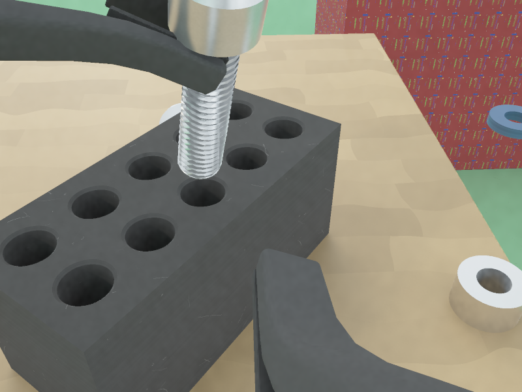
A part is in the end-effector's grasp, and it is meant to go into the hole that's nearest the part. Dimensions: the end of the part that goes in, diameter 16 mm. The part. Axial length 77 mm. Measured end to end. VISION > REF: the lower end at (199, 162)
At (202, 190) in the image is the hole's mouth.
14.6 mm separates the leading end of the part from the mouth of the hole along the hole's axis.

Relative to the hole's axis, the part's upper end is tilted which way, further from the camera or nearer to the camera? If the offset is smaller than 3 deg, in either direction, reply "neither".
Nearer
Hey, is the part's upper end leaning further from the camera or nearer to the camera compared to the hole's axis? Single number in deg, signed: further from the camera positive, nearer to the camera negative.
-19.4
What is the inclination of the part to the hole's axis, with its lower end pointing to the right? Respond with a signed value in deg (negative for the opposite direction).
-6.9
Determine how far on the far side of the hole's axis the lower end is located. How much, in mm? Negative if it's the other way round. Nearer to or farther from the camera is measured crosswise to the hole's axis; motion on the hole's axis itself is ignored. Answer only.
-2.2
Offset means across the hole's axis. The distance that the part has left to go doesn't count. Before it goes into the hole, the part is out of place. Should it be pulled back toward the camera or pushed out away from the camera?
Pushed out
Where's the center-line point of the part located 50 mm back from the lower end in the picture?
(211, 57)
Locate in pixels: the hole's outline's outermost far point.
(201, 177)
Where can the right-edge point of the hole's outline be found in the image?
(225, 188)
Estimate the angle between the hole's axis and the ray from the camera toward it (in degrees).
52.2 deg
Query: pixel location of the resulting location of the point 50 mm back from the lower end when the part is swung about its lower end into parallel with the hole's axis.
(187, 25)
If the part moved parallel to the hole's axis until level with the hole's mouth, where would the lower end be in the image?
(202, 193)
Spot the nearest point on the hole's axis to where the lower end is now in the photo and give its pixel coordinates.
(199, 158)
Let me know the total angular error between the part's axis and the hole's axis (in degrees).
20.5 deg
